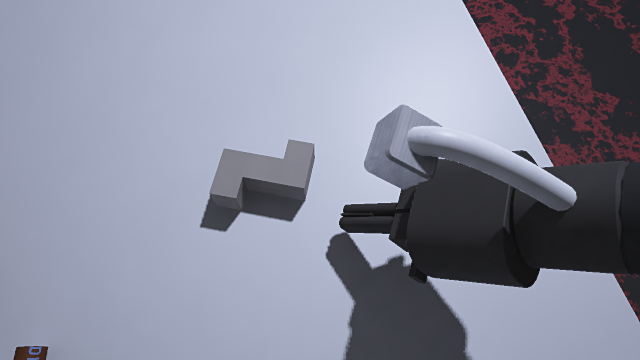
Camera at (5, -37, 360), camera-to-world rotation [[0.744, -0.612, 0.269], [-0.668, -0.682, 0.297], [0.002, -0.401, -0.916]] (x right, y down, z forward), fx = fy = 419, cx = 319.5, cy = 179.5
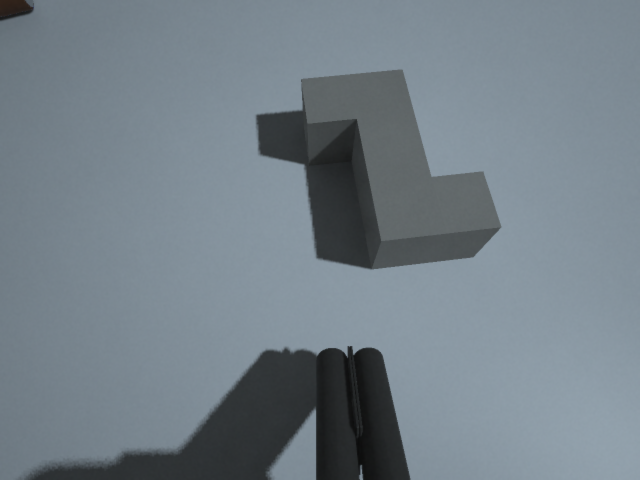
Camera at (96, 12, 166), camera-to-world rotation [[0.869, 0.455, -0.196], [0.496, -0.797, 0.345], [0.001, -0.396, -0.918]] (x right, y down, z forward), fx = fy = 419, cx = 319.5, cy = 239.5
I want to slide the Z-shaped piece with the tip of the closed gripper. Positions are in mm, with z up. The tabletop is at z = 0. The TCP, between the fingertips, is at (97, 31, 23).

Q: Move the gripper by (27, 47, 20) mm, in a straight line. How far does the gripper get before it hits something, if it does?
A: All the way

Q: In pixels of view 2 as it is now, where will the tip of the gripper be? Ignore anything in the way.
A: (500, 268)
